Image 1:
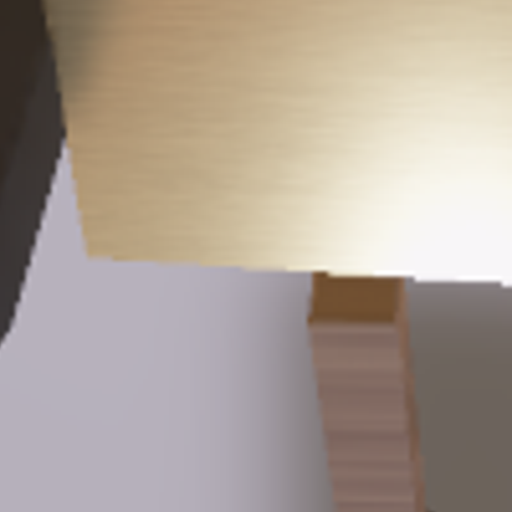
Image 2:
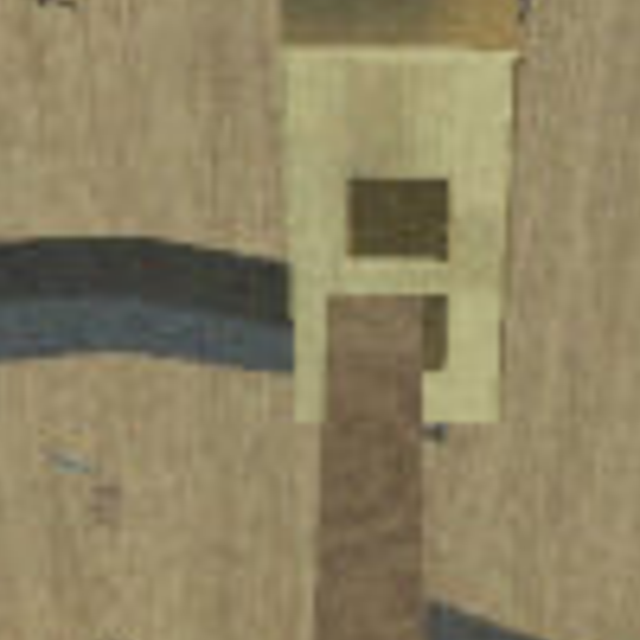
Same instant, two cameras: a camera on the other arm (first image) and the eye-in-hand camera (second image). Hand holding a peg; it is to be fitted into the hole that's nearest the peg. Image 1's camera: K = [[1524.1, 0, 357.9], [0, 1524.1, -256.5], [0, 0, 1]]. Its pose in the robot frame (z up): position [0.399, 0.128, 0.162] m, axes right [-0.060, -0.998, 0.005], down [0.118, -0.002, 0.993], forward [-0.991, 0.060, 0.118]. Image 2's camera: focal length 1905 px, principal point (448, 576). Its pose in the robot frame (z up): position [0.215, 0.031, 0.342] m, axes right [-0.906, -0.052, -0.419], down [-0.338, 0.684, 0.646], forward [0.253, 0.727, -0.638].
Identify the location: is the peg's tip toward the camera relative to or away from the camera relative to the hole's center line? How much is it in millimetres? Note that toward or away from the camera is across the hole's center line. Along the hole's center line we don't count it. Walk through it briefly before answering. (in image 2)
Image 2: tip at (373, 329), hole at (399, 223)
Image 1: tip at (355, 284), hole at (393, 186)
Let g be the gap along the axis, d the offset away from image 2's camera, and s the offset to the right in image 2
s ≈ -2.0 mm
In image 2 it looks 9.1 mm out along the axis: 0.6 g + 0.8 d + 0.01 s = 9.1
In image 1 it looks -3.5 mm across the axis (right is positive): -1.0 d + 0.05 s = -3.5
Solving: g = 10.7 mm, d = 3.4 mm
=> Away, 3.4 mm
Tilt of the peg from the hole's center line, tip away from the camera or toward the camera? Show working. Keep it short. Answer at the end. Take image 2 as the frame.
Tip at (373, 329)
30 mm back along its center line: (371, 571)
If it were straight, that would be at (367, 587)
The difference has a component of 16.1 px toward the camera
At about 8.96 px/mm, that's 16.1 / 8.96 = 1.8 mm
Its back end leans asin(1.8 / 30) = 3° that way, so its tip points away from the camera
=> Away
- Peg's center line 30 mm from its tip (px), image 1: (379, 479)
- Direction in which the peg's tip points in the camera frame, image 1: [-0.08, -0.84, -0.54]
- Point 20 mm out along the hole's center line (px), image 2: (397, 373)
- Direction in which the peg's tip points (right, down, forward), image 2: [-0.02, -0.70, 0.72]
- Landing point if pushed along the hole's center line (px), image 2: (375, 252)
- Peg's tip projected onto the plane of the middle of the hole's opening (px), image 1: (353, 202)
